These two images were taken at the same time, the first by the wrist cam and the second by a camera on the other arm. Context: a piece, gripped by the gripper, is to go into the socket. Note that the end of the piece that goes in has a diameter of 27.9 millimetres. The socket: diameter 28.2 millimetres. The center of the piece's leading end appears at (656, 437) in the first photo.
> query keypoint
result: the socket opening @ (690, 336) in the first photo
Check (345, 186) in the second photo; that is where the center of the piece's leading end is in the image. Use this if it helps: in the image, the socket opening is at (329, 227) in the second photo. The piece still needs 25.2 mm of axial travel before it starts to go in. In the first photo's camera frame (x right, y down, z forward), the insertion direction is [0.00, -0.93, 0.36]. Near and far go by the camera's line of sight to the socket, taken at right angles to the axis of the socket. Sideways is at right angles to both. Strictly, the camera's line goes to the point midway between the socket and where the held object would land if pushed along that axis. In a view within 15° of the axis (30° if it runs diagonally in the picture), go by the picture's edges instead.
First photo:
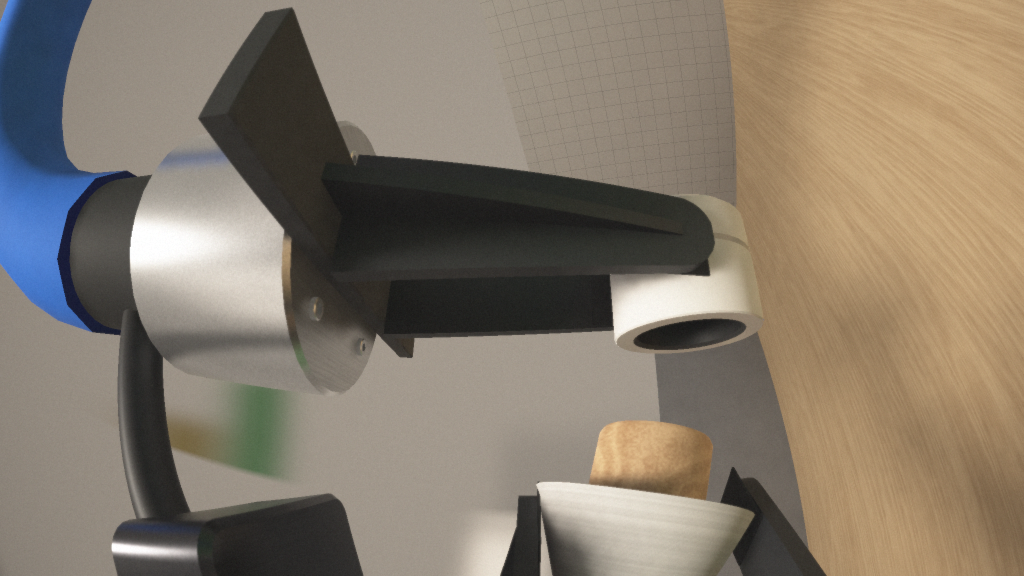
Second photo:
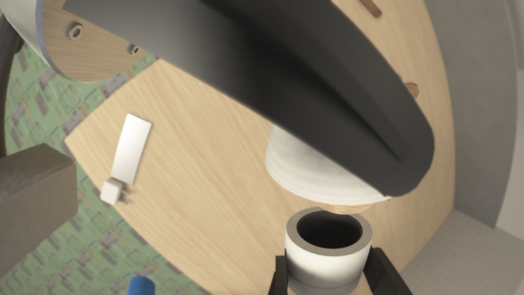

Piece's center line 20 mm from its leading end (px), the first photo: (641, 519)
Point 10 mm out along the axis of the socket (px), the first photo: (693, 374)
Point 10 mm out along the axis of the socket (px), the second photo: (332, 208)
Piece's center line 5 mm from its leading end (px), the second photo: (345, 175)
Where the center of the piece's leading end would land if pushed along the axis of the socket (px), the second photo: (337, 242)
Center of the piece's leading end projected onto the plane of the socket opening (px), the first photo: (650, 337)
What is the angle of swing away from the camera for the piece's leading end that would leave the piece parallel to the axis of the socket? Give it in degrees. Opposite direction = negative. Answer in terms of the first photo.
-15
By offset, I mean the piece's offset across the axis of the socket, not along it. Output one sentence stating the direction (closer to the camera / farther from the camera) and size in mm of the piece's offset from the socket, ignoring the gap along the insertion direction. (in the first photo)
The piece is 4.1 mm closer to the camera.
